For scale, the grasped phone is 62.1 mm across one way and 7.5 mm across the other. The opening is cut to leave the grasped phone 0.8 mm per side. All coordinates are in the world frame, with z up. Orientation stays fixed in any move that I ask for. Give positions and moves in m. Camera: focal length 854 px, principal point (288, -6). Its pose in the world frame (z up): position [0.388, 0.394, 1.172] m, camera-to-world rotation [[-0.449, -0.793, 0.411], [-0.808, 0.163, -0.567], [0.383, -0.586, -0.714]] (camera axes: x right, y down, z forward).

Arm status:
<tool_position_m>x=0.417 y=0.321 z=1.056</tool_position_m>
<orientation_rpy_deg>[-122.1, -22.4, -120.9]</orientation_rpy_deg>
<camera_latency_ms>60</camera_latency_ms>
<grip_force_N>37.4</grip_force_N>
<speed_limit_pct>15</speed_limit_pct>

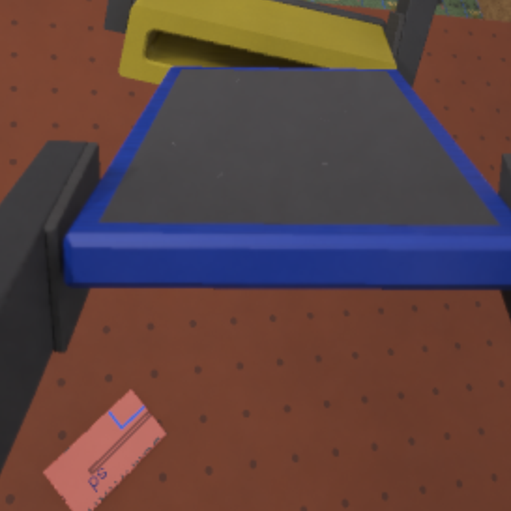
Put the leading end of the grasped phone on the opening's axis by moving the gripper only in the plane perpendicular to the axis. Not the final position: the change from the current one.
x=0.004 y=0.006 z=-0.002

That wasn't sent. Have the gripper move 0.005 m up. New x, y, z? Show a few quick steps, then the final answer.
Now at x=0.417 y=0.321 z=1.056
Move by x=0.000 y=0.000 z=0.005
x: 0.417 + 0.000 = 0.417
y: 0.321 + 0.000 = 0.321
z: 1.056 + 0.005 = 1.061
Answer: x=0.417 y=0.321 z=1.061

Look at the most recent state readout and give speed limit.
15%
